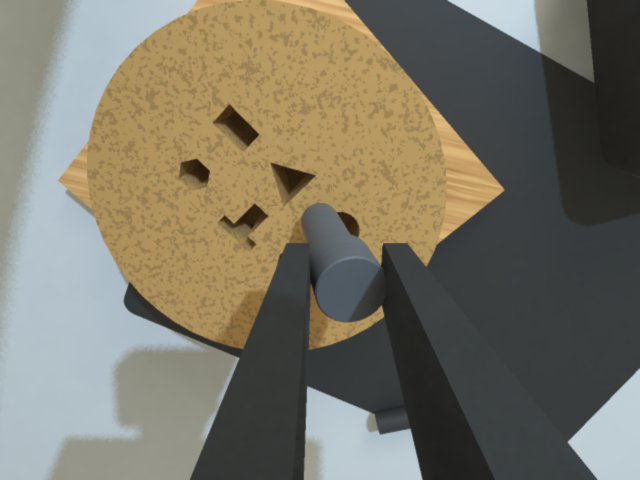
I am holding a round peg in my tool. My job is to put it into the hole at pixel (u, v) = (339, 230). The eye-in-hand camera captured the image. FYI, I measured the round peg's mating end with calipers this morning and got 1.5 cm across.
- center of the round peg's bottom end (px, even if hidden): (318, 219)
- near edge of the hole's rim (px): (341, 211)
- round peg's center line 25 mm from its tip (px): (329, 243)
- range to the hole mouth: 17.3 cm
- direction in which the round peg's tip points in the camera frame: [-0.15, -0.37, 0.92]
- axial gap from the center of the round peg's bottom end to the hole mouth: 6.4 mm
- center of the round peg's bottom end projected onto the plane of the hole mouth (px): (319, 214)

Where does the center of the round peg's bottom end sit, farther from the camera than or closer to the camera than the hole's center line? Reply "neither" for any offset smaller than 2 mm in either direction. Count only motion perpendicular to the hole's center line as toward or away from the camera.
closer

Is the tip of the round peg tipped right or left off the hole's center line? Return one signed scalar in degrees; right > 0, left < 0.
-12

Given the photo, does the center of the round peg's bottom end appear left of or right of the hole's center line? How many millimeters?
8.8 mm left

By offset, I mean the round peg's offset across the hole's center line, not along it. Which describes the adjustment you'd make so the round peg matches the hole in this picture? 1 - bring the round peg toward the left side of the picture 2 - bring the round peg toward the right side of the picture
2
